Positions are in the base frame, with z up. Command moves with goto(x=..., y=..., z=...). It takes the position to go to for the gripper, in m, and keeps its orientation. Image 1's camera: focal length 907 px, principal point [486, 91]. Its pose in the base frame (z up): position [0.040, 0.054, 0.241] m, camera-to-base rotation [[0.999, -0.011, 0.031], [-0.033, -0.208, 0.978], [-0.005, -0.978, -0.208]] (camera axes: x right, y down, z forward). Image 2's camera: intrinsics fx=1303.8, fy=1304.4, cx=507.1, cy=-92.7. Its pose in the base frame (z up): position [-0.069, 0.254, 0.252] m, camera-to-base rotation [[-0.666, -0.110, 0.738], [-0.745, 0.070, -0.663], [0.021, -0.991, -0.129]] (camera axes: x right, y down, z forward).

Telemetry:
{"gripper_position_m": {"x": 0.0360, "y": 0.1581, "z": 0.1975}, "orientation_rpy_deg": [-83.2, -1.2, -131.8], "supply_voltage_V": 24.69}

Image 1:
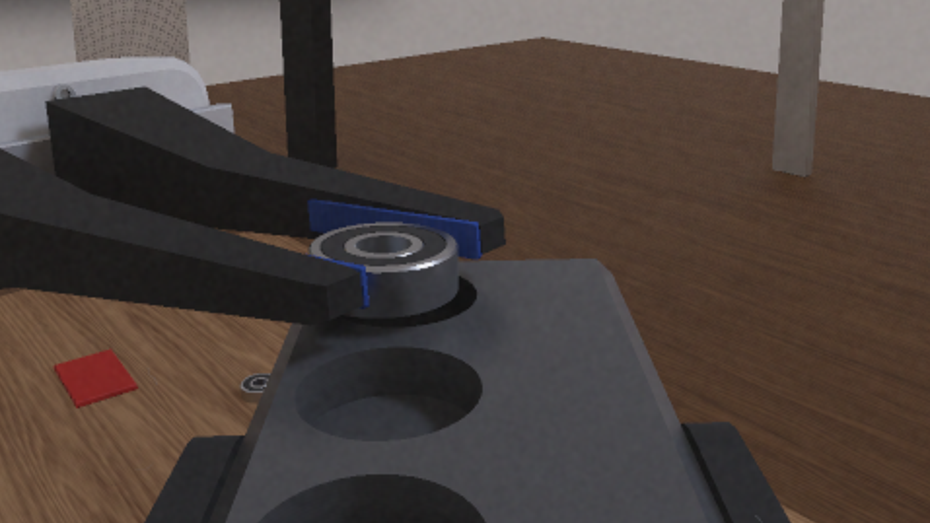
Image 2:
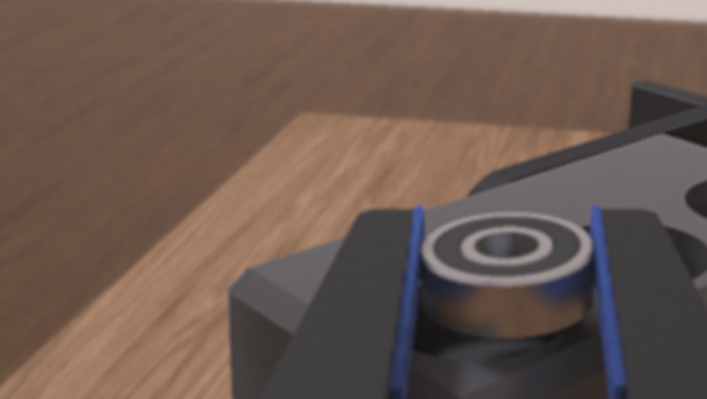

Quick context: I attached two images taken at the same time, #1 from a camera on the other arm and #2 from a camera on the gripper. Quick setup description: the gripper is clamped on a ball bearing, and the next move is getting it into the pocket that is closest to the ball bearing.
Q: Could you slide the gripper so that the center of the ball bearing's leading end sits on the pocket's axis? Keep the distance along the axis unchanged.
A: goto(x=0.0382, y=0.1609, z=0.1974)
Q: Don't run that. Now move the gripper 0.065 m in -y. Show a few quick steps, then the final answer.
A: Now at {"x": 0.0360, "y": 0.1581, "z": 0.1975}
Move by {"x": 0.0000, "y": -0.0650, "z": 0.0000}
x: 0.0360 + 0.0000 = 0.0360
y: 0.1581 - 0.0650 = 0.0931
z: 0.1975 + 0.0000 = 0.1975
Final answer: goto(x=0.0360, y=0.0931, z=0.1975)
